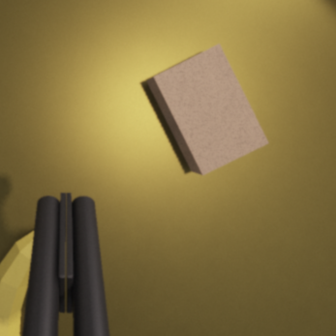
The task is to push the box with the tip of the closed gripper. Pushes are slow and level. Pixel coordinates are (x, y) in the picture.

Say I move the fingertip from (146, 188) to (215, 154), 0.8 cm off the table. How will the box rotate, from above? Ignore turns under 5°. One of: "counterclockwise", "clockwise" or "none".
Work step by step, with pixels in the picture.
In the picture, it goes mostly right.
The center of mass is at (204, 110).
The push's line passes below the center of mass.
Pushing right, below the center of mass, turns it counterclockwise.
Answer: counterclockwise
